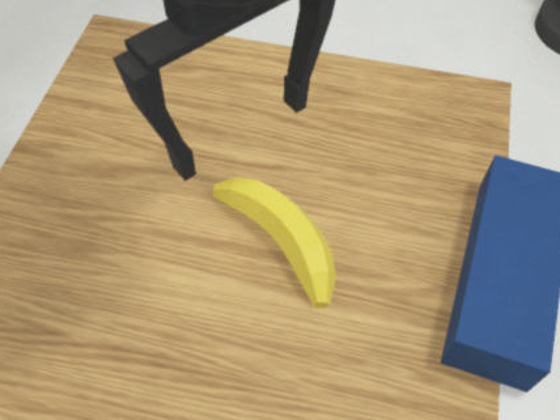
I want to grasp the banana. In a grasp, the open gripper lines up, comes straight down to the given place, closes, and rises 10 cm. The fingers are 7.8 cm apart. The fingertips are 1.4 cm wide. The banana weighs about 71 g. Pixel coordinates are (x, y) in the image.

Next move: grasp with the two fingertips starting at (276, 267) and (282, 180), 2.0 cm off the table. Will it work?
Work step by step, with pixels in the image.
Way in: clear.
The fingers overlap it by 0.9 cm from their tips.
They meet a corner or a slope.
That's too steep for friction to hold.
Answer: No.
